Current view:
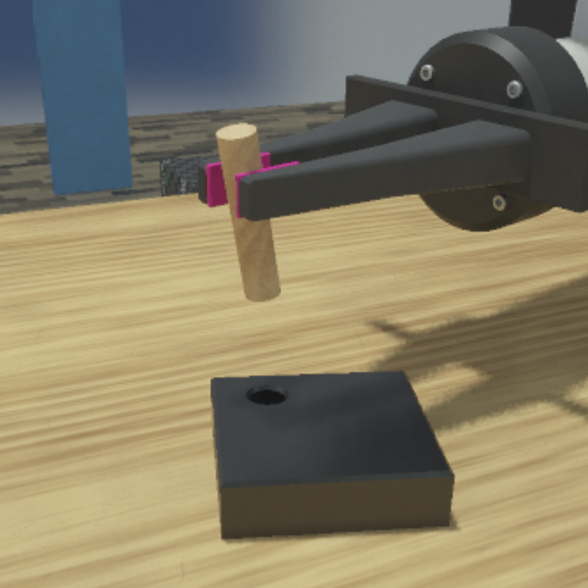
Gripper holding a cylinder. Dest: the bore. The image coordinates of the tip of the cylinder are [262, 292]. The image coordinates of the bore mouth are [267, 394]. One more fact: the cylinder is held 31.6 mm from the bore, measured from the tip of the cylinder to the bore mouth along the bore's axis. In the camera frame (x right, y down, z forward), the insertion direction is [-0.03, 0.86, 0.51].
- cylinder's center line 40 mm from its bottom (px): [240, 154]
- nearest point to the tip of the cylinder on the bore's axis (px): [267, 294]
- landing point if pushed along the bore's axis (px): [262, 392]

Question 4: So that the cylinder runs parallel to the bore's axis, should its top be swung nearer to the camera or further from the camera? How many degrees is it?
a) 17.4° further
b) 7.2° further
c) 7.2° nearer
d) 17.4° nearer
b

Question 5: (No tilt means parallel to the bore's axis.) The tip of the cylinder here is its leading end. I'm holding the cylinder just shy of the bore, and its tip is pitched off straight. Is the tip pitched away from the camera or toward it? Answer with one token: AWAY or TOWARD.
AWAY
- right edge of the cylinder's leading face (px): [280, 290]

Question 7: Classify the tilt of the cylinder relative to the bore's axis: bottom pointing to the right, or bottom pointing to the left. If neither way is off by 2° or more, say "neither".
right

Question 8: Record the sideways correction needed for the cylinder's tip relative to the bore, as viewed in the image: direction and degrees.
Left, 8.2°
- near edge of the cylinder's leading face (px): [263, 301]

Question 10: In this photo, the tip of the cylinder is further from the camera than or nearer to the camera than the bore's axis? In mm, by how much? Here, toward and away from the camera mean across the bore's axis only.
further, 1 mm
